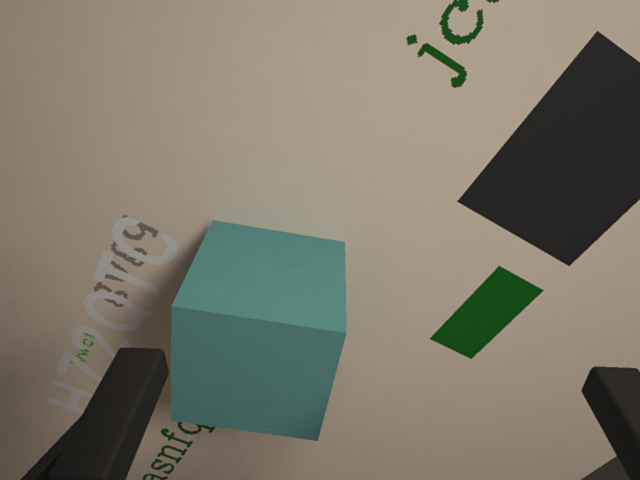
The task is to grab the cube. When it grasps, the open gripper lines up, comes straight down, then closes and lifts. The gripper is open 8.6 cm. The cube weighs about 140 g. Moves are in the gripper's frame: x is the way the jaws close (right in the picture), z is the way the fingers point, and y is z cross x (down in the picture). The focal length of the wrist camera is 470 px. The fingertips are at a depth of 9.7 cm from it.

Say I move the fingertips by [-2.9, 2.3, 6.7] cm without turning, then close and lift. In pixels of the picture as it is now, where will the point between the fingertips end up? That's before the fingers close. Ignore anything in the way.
[276, 270]

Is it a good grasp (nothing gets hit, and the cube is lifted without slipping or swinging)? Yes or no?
No

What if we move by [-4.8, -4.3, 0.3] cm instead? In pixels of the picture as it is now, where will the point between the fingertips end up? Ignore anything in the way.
[107, 162]

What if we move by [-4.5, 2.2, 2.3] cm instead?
[198, 357]

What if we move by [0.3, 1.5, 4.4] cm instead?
[370, 295]
